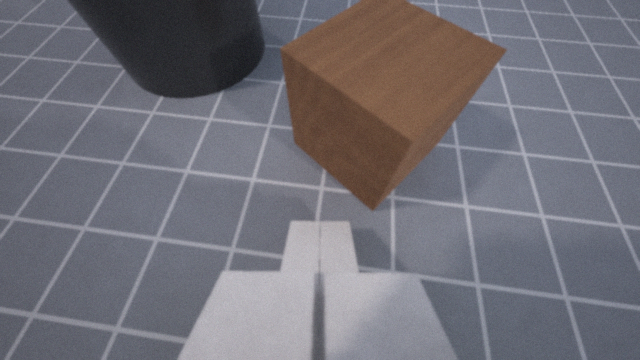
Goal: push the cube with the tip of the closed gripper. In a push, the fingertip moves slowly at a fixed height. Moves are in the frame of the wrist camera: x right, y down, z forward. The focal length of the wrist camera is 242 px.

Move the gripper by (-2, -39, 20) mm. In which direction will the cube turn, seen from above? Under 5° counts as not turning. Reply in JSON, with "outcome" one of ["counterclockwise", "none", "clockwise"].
{"outcome": "clockwise"}
